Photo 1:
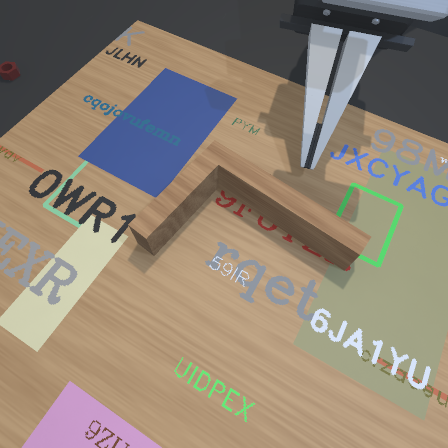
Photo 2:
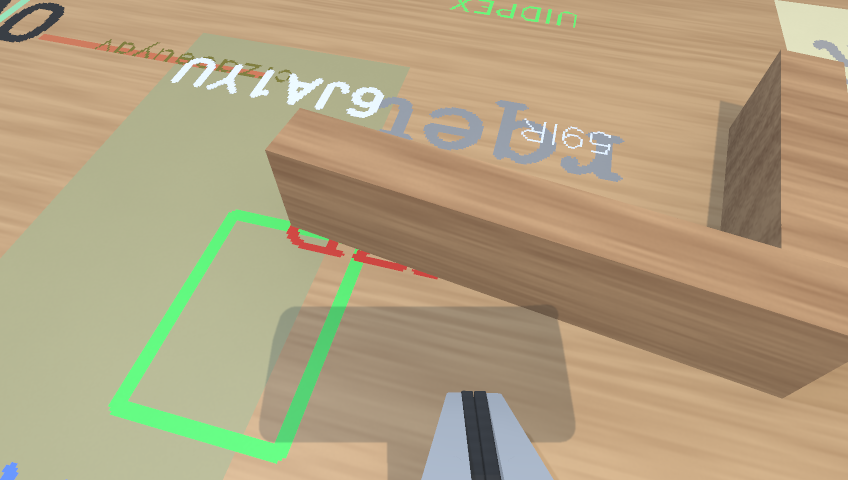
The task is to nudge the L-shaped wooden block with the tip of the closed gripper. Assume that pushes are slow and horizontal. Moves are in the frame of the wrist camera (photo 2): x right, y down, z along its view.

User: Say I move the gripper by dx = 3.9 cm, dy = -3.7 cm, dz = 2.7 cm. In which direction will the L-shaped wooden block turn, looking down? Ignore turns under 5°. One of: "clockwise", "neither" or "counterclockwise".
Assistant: neither
